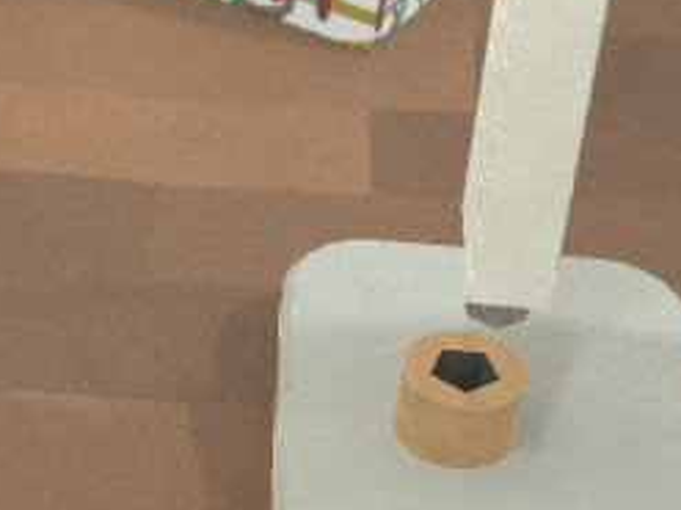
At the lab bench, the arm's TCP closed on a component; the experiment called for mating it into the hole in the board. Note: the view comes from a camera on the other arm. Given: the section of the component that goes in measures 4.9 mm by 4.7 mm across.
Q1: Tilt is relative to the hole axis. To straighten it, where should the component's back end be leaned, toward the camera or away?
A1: It should be leaned toward the camera.
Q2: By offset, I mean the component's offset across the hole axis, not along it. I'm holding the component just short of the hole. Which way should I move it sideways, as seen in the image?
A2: Left.
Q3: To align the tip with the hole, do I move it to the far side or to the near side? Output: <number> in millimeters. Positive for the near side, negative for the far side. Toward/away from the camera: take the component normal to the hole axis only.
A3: -5
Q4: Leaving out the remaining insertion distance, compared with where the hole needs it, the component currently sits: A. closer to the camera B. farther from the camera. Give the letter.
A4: A
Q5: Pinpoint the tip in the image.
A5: (495, 313)
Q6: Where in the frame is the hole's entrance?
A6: (464, 369)
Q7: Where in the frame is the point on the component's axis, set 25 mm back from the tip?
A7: (547, 9)
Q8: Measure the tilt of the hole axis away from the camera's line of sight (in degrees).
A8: 52.0°
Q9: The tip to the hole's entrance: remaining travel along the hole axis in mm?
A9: 9 mm
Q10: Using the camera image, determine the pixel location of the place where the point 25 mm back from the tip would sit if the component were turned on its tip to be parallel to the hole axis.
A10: (548, 19)
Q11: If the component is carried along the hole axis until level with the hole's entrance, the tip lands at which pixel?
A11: (477, 409)
